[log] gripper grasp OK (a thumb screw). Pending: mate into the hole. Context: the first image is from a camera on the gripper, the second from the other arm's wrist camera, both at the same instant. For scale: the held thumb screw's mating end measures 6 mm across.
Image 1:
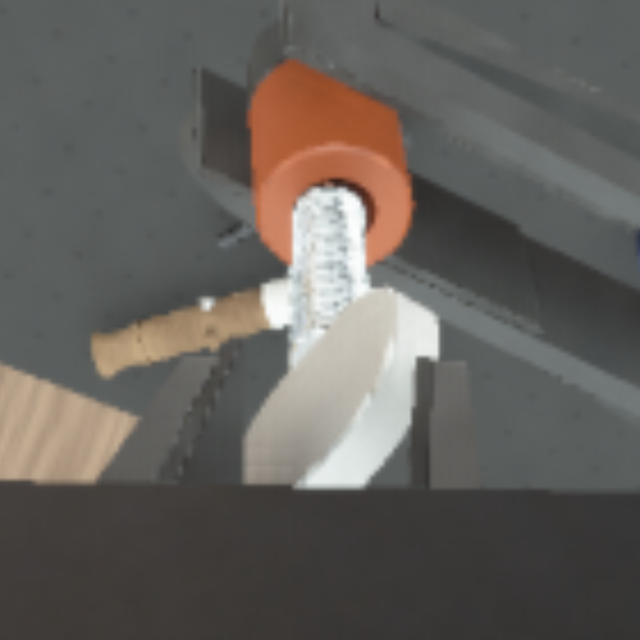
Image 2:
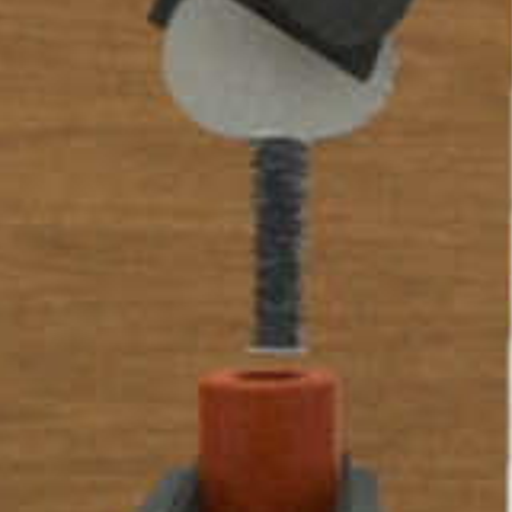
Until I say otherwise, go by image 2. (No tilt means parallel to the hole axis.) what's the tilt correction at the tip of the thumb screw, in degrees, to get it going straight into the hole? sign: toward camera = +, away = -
-4.7°

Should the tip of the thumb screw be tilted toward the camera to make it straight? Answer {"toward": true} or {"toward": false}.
{"toward": false}

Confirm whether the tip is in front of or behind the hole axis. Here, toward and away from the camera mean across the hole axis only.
Behind
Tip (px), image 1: (329, 214)
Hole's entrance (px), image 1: (334, 213)
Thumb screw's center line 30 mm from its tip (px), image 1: (328, 443)
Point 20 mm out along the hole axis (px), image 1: (352, 365)
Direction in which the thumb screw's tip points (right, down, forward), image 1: [-0.06, -0.56, 0.83]
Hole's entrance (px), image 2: (268, 375)
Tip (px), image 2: (277, 353)
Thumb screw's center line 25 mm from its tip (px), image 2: (279, 84)
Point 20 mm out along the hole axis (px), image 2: (267, 158)
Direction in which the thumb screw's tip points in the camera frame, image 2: [-0.01, 1.00, 0.08]
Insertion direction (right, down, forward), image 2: [0.00, 0.99, 0.16]
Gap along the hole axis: 2.0 mm
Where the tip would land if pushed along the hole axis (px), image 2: (277, 374)
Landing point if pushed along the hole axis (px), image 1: (327, 201)
